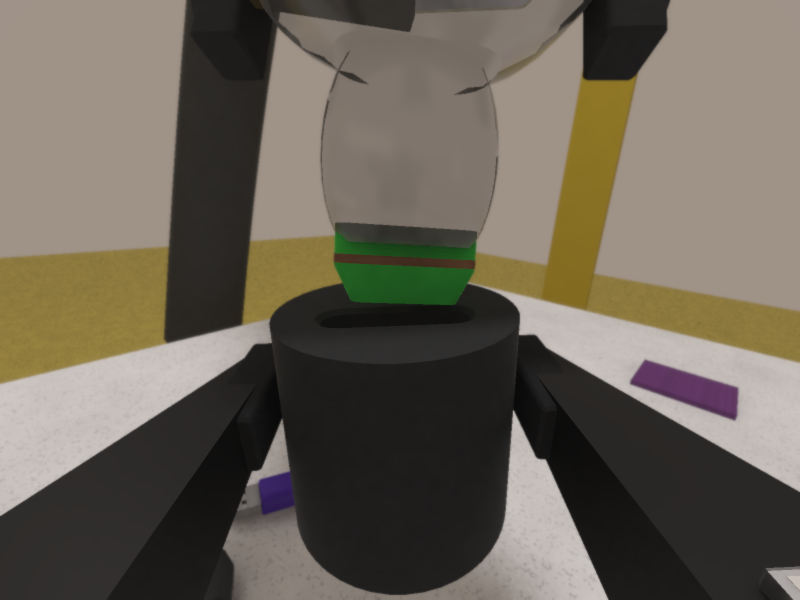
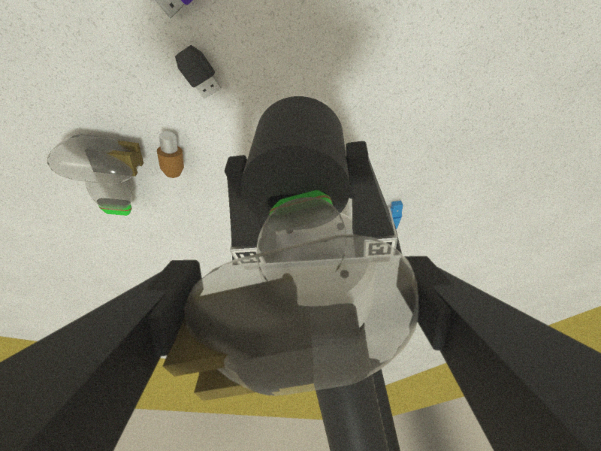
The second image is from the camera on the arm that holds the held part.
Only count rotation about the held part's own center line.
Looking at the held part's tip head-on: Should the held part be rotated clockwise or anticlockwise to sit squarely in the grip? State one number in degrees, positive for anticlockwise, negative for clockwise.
16

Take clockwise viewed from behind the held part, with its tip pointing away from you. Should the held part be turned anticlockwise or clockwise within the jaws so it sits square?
clockwise

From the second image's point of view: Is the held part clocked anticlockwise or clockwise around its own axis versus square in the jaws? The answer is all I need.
anticlockwise

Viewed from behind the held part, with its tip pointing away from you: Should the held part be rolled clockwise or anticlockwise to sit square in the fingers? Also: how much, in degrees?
16° clockwise
